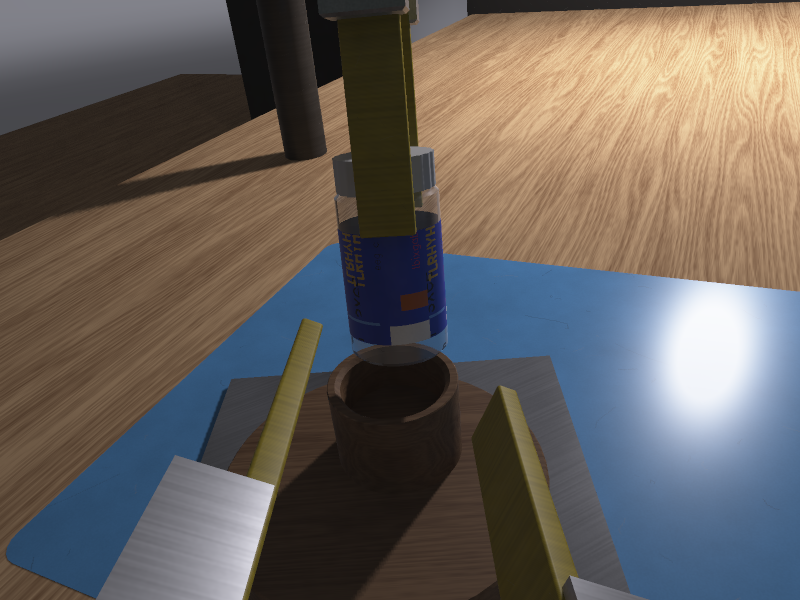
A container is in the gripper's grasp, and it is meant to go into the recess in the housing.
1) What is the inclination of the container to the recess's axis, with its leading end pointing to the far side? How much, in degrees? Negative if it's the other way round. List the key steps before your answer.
If it were straight, the container would be seen about 55° from end-on
It's seen about 66° from end-on
Its upper end leans 66 - 55 = 11° to the far side, so its leading end points to the near side
Answer: -11

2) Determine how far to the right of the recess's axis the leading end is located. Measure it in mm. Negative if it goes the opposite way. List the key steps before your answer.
Leading end at x=400, y=347, recess at x=392, y=379
Gap along the axis ≈ 15.2 mm
Pushed straight in, it lands at x=403, y=377
Its miss has a component of 11.8 px right
Scale that way ≈ 2.47 px/mm
Offset = 11.8 / 2.47 = 4.8 mm
Answer: +4.8
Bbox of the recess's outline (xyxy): [339, 348, 445, 415]
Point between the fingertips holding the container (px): x=394, y=219
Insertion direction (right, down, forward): [0.09, 0.85, 0.52]
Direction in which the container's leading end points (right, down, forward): [0.08, 0.94, 0.34]
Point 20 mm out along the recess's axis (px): x=387, y=339
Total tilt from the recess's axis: 11°
